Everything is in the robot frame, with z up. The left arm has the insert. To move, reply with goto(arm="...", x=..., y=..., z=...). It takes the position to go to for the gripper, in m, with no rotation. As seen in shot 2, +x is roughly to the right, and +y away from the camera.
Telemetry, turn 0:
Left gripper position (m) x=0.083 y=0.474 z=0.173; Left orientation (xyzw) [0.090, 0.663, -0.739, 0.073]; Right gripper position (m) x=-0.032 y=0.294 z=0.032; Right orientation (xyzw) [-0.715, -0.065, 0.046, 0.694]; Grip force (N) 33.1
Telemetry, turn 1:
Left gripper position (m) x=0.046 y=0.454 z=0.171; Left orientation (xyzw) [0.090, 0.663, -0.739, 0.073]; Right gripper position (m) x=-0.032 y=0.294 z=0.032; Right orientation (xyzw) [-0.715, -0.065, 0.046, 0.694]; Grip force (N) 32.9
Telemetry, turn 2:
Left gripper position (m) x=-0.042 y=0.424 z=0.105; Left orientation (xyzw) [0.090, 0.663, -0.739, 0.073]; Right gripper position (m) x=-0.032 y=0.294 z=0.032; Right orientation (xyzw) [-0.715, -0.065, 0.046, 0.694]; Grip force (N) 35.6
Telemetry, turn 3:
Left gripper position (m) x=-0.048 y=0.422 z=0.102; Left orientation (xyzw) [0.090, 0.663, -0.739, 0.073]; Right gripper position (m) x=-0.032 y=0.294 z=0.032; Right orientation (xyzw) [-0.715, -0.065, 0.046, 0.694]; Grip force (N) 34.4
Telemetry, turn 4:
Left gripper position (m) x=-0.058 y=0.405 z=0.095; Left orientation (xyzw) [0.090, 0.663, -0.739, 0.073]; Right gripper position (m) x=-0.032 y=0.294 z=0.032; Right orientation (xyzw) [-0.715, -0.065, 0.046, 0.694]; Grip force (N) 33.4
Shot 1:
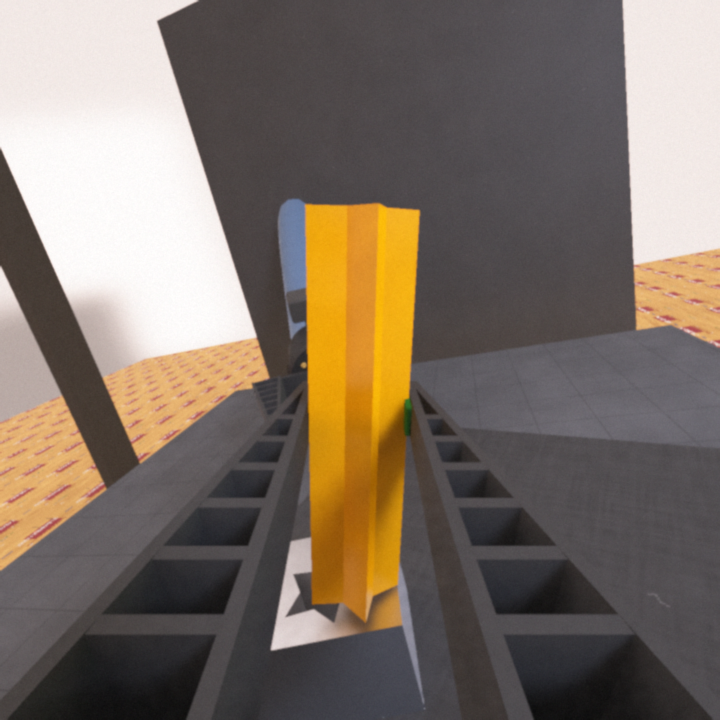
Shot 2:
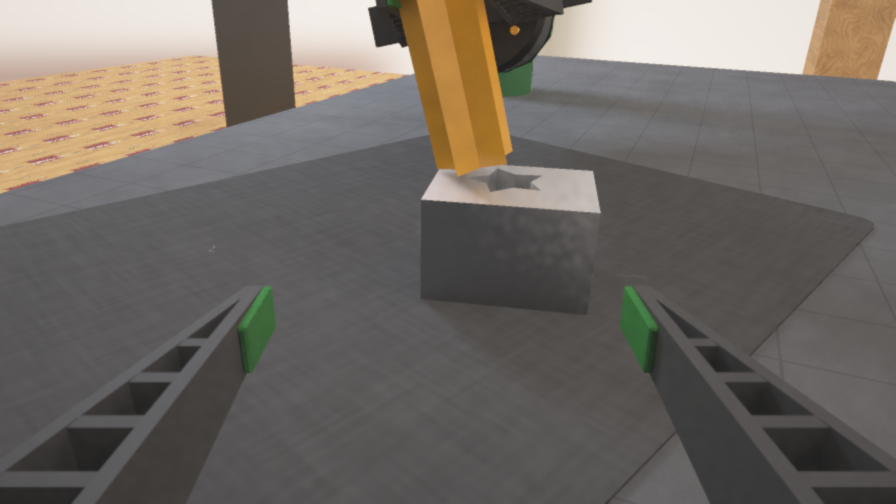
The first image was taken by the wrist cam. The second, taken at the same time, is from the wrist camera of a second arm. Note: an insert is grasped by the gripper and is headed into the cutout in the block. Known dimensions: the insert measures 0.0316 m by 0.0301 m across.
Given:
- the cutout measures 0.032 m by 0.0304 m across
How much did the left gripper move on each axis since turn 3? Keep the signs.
x=-0.010 y=-0.017 z=-0.007
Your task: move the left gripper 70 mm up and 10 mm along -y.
goto(arm="left", x=-0.058, y=0.395, z=0.165)
